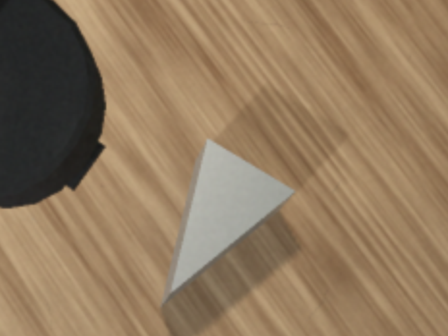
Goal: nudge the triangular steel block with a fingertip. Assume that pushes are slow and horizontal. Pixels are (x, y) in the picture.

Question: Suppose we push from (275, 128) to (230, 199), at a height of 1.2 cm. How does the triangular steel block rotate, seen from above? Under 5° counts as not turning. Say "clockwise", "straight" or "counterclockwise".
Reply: straight
